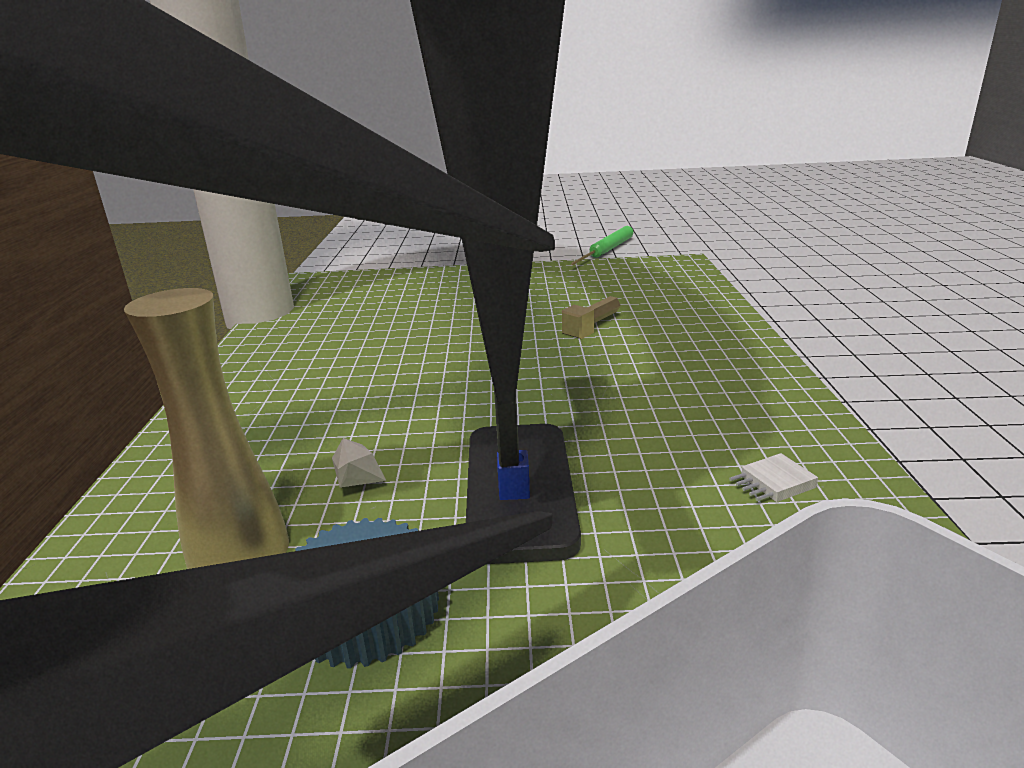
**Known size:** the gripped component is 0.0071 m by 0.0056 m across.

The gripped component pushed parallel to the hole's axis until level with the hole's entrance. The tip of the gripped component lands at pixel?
(509, 463)

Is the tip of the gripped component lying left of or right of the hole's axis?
Left

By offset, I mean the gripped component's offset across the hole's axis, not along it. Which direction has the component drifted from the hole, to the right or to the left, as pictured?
It has drifted to the left.

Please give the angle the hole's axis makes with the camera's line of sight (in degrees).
57 degrees

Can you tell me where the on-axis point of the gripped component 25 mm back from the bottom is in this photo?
(505, 406)

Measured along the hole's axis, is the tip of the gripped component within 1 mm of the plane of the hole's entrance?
Yes

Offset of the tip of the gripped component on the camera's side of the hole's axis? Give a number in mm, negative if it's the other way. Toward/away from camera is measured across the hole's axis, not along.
3.5

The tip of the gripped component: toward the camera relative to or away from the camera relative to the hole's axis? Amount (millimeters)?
Toward, 3.5 mm

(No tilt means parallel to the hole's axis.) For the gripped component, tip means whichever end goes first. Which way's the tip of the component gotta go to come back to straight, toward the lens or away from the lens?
Toward

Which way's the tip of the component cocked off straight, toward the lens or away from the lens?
Away

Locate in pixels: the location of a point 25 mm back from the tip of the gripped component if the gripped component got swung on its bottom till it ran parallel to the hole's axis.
(505, 398)

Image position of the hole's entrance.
(512, 458)

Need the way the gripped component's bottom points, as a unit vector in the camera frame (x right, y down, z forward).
[0.04, 0.80, 0.60]

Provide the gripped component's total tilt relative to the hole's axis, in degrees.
10 degrees
